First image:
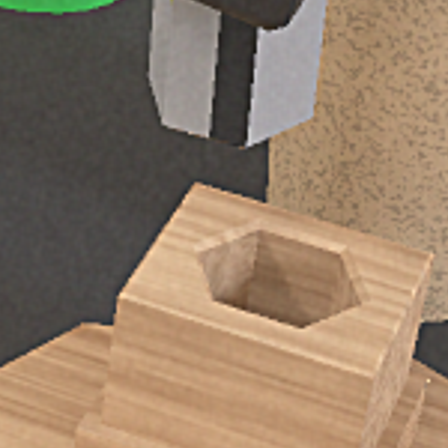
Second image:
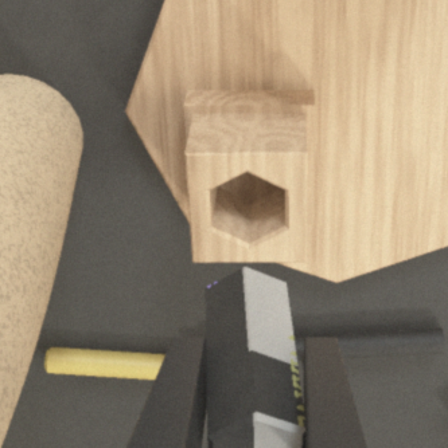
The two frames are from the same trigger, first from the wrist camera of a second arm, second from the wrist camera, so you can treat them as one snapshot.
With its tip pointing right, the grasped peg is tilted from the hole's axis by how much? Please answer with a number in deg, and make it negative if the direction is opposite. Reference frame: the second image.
-5.5
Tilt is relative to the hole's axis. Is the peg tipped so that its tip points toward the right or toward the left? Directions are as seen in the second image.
Its tip points toward the left.
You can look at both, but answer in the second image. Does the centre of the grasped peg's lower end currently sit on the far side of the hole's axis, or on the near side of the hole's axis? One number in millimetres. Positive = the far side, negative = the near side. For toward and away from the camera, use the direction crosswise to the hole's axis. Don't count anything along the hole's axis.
8.2
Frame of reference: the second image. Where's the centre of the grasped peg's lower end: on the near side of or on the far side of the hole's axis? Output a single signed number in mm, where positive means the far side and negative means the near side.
8.2
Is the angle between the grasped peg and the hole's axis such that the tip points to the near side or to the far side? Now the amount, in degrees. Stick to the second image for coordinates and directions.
1.1 deg to the near side
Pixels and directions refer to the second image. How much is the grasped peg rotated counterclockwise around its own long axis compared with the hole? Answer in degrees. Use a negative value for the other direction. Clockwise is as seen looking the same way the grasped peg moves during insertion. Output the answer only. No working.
-0.3
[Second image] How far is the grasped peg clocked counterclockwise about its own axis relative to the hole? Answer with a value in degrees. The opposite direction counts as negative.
-0.3
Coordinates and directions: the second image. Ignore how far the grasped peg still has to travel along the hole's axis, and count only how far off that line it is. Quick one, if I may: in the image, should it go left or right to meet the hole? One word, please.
left
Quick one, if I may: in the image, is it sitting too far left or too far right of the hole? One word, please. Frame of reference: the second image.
right
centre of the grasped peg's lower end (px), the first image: [228, 102]
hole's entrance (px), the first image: [279, 272]
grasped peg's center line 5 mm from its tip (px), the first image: [232, 63]
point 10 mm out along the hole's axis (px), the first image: [293, 195]
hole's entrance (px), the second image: [247, 210]
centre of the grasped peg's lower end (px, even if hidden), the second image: [246, 300]
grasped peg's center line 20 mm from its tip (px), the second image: [252, 376]
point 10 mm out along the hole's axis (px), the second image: [245, 238]
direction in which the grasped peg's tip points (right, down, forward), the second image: [-0.10, -0.49, 0.87]
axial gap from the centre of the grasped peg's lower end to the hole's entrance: 19.0 mm
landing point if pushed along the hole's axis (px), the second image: [250, 242]
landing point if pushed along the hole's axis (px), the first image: [205, 250]
